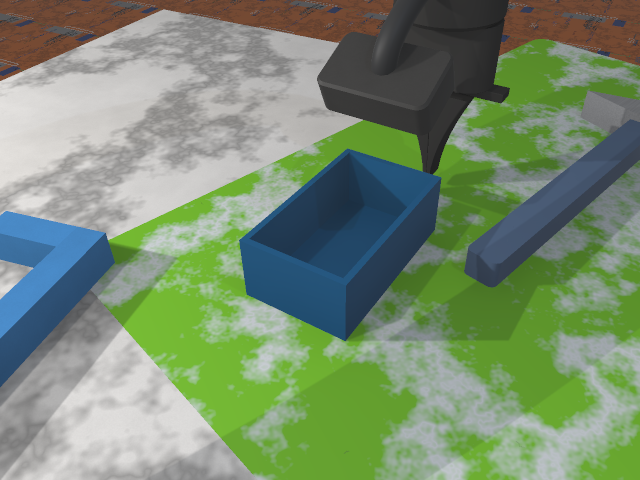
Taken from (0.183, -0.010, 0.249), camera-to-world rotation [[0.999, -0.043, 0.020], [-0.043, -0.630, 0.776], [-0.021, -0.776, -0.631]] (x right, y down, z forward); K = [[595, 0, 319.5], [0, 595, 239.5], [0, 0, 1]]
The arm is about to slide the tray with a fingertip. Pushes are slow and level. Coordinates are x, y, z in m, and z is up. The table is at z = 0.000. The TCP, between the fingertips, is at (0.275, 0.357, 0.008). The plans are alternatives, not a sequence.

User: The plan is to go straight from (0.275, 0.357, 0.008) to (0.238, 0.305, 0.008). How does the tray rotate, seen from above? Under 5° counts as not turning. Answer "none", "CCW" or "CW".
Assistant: none

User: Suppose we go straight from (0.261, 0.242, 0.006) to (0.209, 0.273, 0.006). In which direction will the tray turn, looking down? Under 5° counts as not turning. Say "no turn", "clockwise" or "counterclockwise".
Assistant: no turn

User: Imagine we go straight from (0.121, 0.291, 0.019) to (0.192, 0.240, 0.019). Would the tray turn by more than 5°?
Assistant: Yes.

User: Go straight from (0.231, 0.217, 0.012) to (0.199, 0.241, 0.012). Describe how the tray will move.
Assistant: It slides, and turns clockwise by about 20° (seen from above).

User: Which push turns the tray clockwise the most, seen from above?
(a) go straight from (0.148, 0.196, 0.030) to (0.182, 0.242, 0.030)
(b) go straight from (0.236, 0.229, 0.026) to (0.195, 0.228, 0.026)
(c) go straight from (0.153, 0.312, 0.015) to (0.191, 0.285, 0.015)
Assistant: (b)

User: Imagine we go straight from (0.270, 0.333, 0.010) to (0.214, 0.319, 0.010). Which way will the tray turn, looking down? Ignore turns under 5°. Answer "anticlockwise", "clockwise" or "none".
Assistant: anticlockwise

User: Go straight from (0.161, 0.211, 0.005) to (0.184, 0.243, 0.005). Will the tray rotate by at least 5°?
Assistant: No

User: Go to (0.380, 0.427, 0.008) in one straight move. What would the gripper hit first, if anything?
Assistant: Nothing

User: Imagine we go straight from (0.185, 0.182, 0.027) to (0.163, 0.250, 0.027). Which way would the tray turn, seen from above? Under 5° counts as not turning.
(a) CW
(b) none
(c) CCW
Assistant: a

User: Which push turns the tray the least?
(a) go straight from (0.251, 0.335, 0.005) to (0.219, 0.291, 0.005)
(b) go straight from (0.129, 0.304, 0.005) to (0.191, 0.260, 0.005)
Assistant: (a)

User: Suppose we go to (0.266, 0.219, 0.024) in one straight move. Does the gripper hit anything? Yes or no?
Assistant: Yes
